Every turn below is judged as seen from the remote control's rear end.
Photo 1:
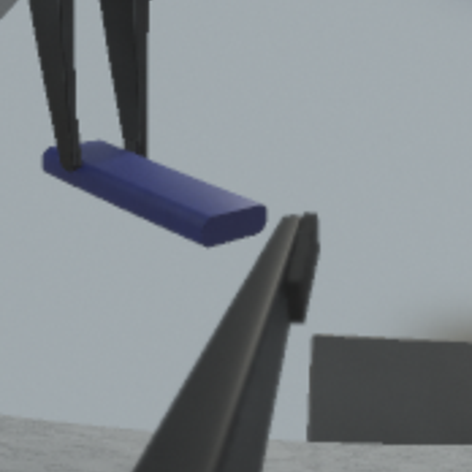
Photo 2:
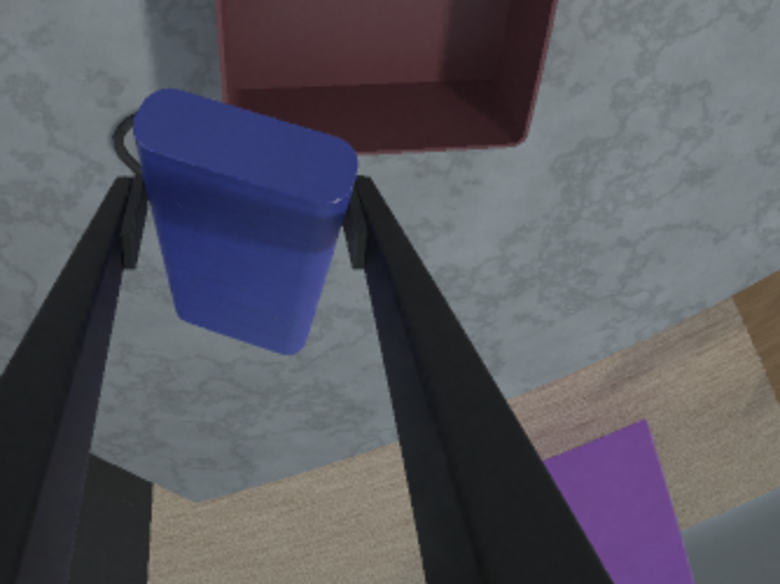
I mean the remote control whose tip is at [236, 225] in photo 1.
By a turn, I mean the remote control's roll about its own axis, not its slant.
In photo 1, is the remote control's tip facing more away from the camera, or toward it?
Toward

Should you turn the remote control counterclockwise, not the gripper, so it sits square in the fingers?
Yes
